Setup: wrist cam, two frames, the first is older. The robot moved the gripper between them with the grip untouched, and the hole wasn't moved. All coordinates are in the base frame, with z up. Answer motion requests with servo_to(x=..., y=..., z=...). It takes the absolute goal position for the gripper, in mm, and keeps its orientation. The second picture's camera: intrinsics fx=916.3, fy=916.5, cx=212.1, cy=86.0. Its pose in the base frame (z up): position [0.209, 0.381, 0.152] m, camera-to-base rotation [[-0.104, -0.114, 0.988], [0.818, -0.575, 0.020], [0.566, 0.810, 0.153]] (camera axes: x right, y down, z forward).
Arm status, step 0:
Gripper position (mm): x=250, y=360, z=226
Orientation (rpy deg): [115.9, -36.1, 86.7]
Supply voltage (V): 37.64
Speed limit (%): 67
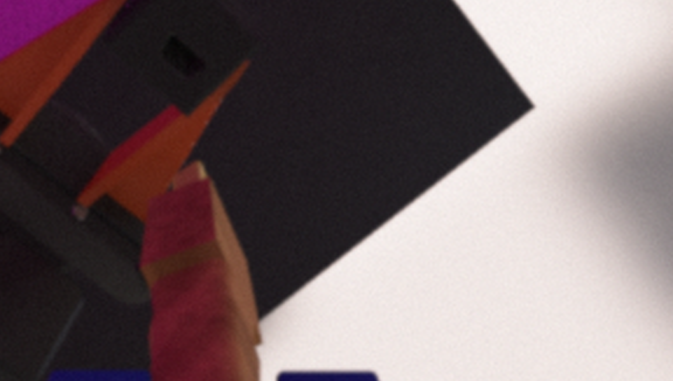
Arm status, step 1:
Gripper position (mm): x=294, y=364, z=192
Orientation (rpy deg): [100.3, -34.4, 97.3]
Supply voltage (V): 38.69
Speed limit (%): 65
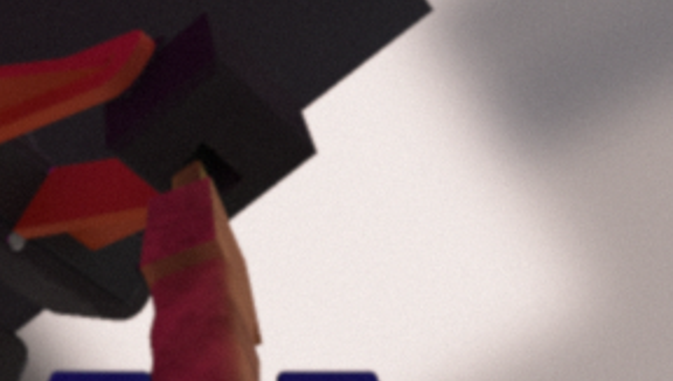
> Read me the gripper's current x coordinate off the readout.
294
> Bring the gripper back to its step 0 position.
servo_to(x=250, y=360, z=226)
